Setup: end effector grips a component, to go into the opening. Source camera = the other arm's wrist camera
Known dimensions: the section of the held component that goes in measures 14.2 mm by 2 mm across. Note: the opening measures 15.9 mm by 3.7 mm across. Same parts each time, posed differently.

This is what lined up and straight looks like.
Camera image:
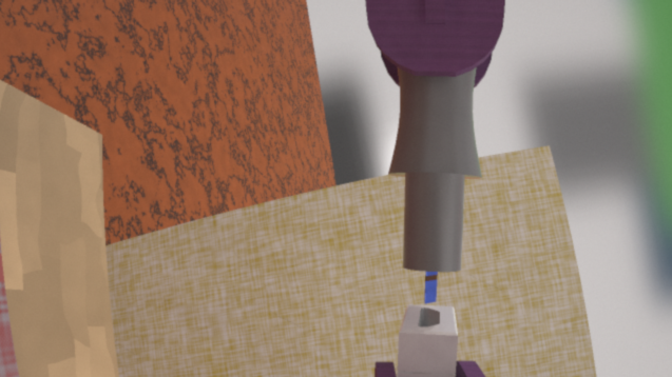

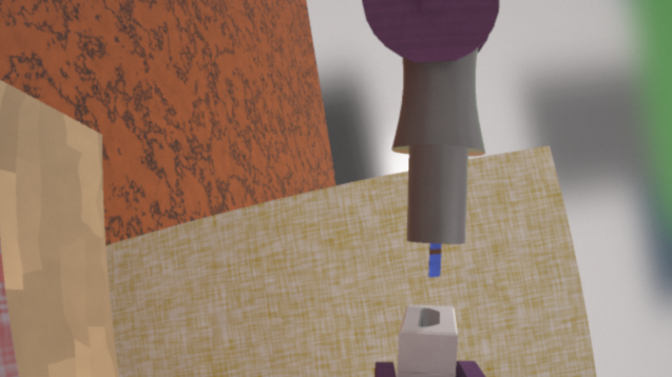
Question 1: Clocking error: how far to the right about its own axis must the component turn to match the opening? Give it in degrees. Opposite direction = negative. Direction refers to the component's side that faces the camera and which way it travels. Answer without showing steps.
0
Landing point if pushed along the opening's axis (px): (432, 317)
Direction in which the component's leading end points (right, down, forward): [-0.02, 0.98, 0.19]
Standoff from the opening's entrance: 8.0 mm

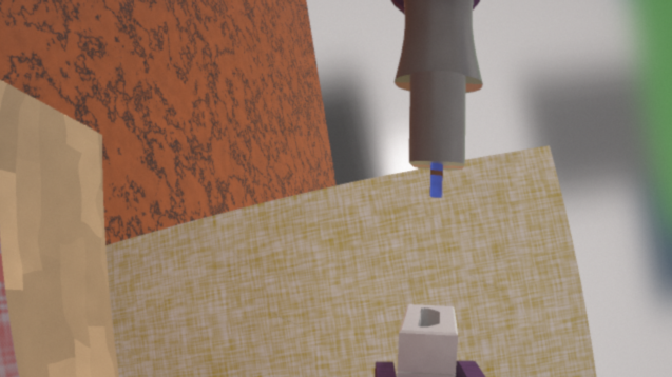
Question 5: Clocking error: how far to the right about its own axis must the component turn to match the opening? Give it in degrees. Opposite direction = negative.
1
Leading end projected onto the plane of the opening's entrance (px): (432, 311)
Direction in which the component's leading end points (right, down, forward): [-0.02, 0.98, 0.20]
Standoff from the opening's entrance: 21.3 mm

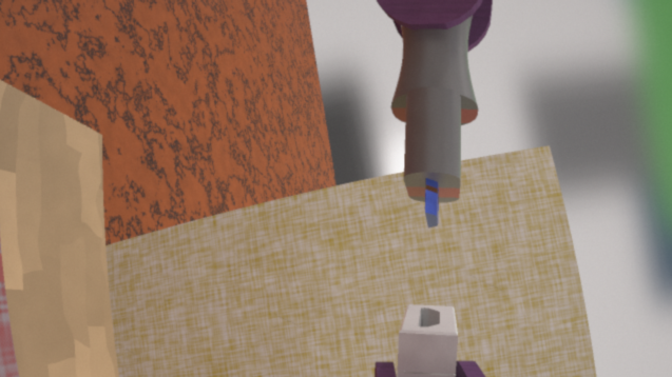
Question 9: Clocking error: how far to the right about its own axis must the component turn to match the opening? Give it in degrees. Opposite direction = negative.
2
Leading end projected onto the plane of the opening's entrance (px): (428, 314)
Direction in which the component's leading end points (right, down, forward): [-0.06, 1.00, -0.04]
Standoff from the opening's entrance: 17.1 mm

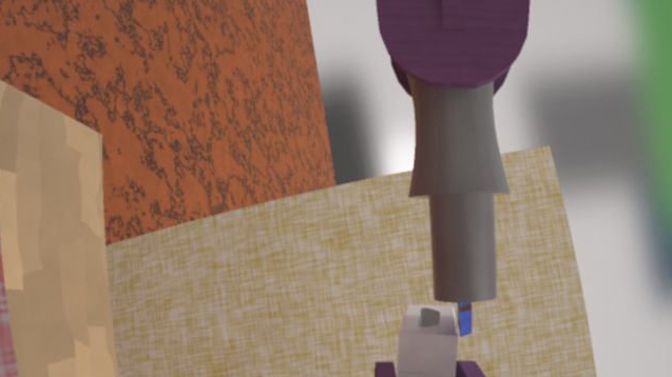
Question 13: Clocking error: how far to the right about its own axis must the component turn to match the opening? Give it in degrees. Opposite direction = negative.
0
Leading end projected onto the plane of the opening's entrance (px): (464, 329)
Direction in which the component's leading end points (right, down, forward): [0.06, 0.98, 0.16]
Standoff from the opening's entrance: 0.4 mm

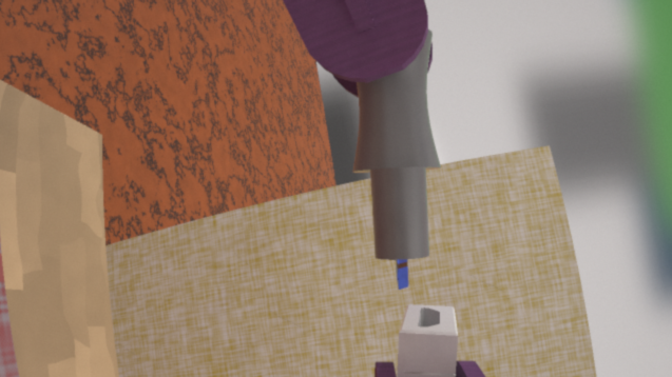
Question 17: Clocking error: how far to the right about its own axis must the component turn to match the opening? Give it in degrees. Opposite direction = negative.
-6
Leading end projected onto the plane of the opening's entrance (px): (401, 308)
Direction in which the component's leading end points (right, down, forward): [0.06, 0.97, 0.22]
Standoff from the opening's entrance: 5.0 mm

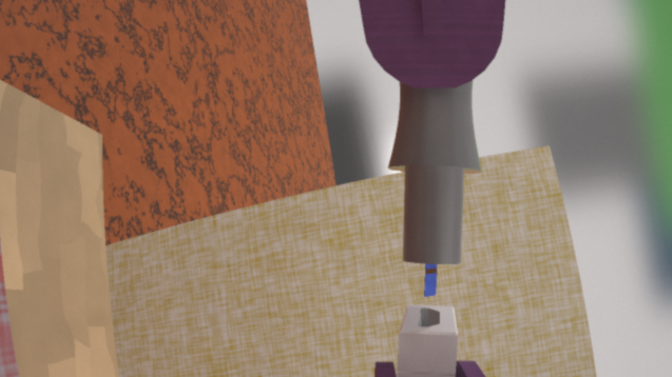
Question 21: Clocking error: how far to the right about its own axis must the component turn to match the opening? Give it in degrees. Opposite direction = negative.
0
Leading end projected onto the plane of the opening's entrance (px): (429, 316)
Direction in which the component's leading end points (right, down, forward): [-0.02, 0.98, 0.19]
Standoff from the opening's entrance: 4.8 mm

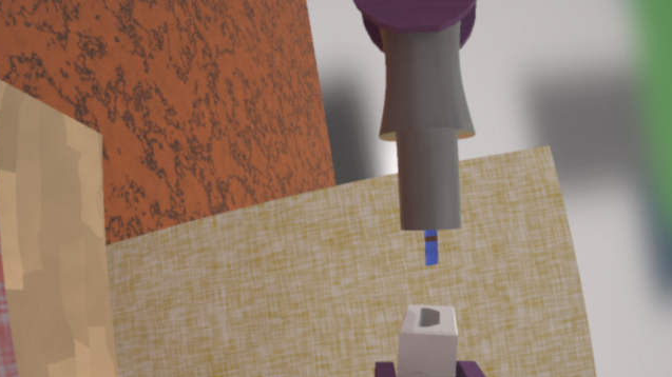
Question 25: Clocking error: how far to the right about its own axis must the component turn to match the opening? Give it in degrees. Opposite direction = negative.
0
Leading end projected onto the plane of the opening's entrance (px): (429, 320)
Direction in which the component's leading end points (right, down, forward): [0.05, 0.98, 0.19]
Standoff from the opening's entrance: 10.4 mm
